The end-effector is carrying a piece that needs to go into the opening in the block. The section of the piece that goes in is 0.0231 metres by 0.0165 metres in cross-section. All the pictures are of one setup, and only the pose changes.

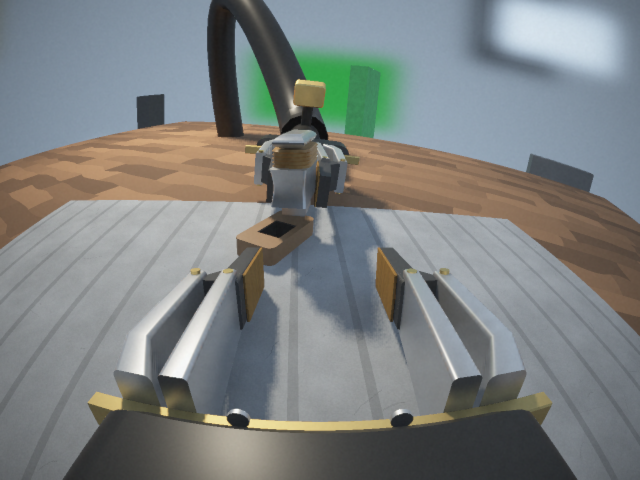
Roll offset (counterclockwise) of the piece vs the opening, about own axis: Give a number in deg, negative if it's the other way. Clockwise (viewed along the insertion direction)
18

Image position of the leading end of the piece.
(296, 210)

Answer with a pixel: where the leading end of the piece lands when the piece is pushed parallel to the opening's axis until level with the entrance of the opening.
(295, 225)

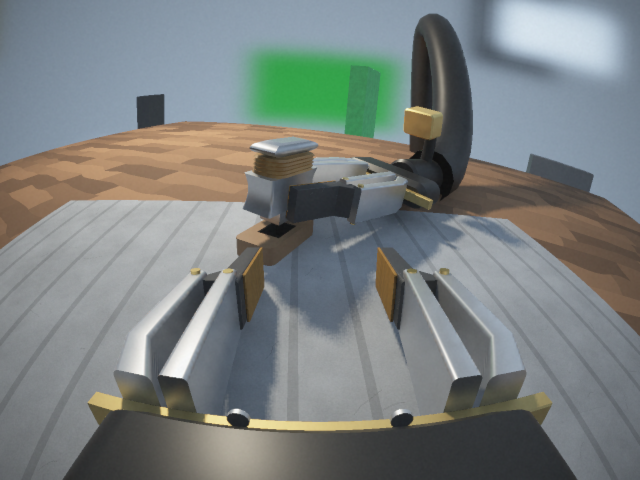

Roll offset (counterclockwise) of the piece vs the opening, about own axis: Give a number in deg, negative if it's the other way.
-2

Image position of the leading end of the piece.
(278, 217)

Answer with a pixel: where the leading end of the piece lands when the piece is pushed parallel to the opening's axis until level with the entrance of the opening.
(278, 226)

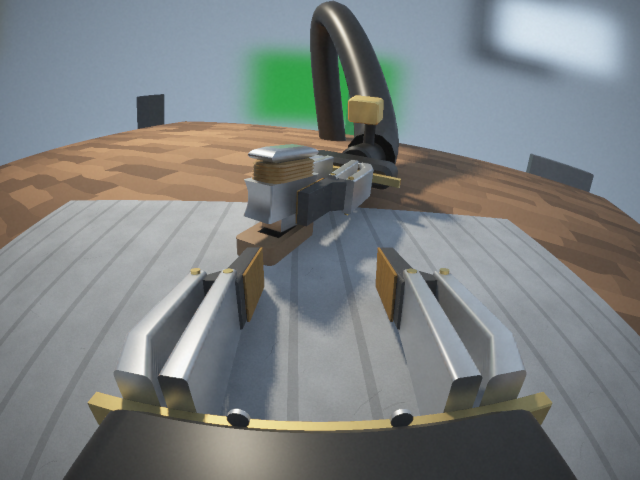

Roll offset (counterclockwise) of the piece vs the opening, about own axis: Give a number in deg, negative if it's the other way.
-5

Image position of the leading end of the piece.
(281, 225)

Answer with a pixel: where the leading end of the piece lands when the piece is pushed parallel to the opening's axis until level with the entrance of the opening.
(280, 228)

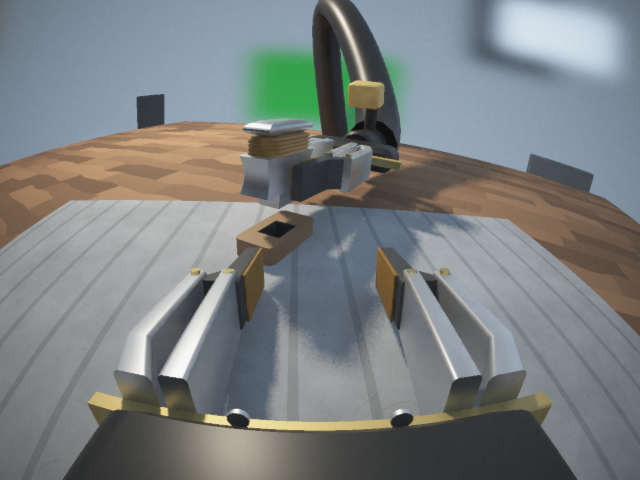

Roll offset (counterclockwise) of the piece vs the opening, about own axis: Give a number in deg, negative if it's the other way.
0

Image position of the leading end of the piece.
(277, 202)

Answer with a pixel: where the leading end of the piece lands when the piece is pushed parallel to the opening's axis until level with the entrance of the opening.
(277, 228)

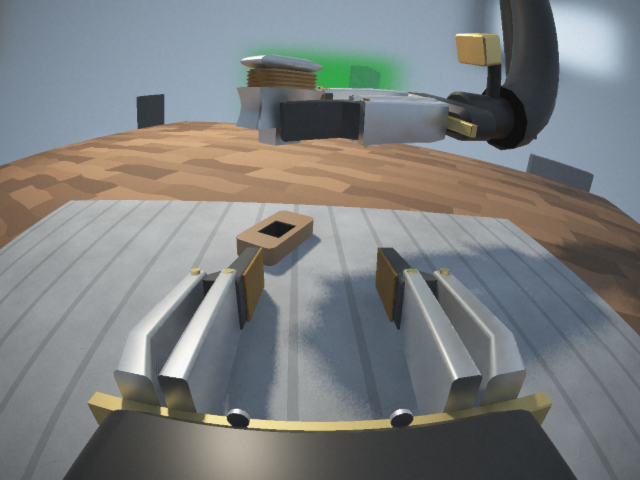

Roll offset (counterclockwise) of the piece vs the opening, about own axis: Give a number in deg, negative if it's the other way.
-14

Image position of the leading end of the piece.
(279, 142)

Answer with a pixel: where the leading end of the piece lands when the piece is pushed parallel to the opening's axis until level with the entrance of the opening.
(277, 227)

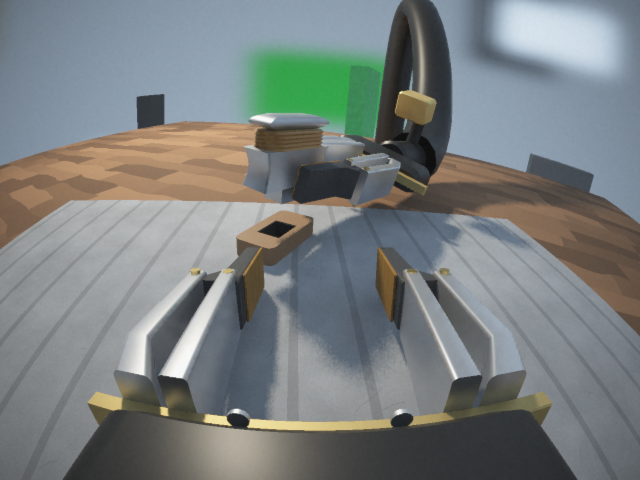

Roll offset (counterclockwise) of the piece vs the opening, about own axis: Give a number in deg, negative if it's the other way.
-13

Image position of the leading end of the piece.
(284, 197)

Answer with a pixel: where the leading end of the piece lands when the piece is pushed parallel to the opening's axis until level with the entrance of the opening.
(283, 230)

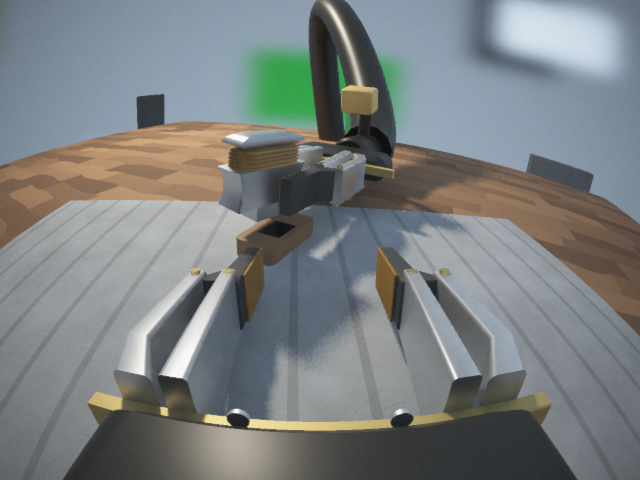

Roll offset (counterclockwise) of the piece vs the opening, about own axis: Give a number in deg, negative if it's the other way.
-12

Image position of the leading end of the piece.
(261, 214)

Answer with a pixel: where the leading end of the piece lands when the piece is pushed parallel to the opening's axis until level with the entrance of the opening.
(261, 231)

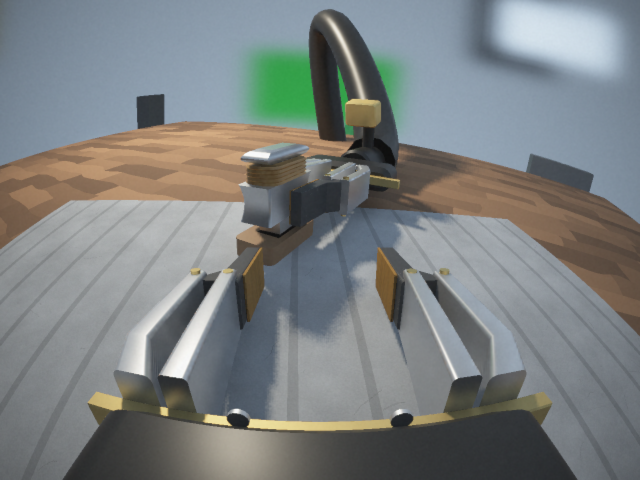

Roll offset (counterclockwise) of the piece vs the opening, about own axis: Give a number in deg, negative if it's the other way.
2

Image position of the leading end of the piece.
(278, 226)

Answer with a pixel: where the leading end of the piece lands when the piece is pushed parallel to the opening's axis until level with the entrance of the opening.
(278, 230)
